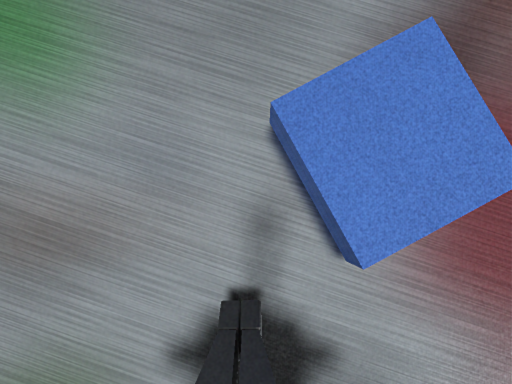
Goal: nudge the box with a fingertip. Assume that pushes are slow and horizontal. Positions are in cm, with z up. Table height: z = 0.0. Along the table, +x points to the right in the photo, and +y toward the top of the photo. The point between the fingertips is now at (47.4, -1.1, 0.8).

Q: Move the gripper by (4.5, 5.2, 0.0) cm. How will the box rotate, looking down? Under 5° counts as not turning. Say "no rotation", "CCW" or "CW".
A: no rotation
